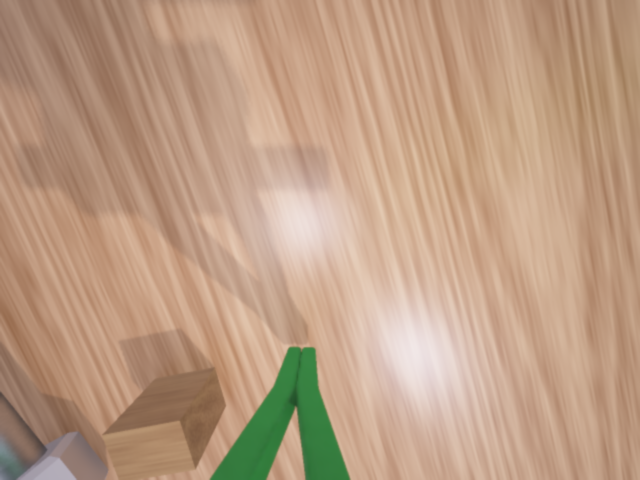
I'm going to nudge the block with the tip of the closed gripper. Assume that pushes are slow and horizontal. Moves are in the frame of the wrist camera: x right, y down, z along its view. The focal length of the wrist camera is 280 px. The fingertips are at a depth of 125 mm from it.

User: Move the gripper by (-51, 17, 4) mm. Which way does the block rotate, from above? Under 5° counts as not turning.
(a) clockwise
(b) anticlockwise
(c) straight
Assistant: b
